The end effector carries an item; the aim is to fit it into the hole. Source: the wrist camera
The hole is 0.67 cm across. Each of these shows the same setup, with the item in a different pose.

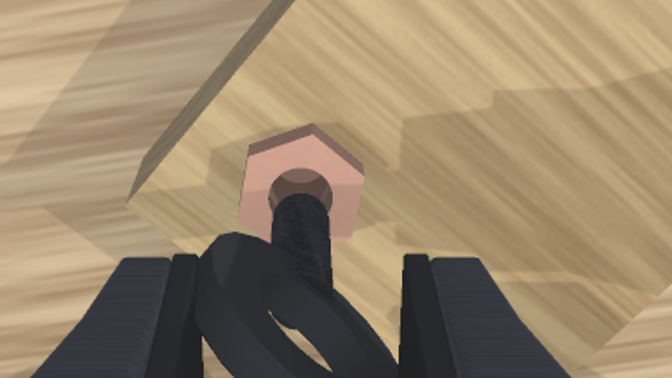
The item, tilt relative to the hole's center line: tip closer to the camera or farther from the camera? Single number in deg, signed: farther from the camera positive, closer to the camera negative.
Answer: 0
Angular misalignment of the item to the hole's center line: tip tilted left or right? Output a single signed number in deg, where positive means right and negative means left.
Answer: 0
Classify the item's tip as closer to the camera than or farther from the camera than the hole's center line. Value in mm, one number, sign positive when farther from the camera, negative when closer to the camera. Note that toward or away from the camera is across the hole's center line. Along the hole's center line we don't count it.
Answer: 2
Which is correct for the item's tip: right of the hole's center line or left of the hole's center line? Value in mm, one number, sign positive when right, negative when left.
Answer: 0
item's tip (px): [300, 218]
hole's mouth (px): [300, 198]
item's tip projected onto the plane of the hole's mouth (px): [300, 211]

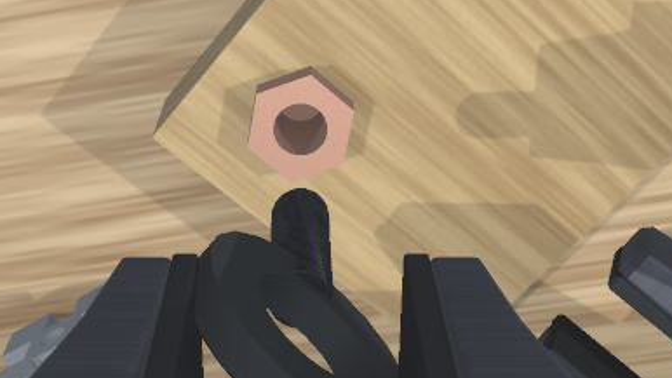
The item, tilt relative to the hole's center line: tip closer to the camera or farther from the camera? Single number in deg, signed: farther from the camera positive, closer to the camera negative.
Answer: 0
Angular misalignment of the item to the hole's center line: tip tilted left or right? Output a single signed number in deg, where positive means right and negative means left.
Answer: 0
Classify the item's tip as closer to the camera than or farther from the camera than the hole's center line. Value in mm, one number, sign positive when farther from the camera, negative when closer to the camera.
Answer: 0
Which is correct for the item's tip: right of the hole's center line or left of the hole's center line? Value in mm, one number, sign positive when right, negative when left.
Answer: 0
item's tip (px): [300, 214]
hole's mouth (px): [300, 129]
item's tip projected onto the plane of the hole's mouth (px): [300, 129]
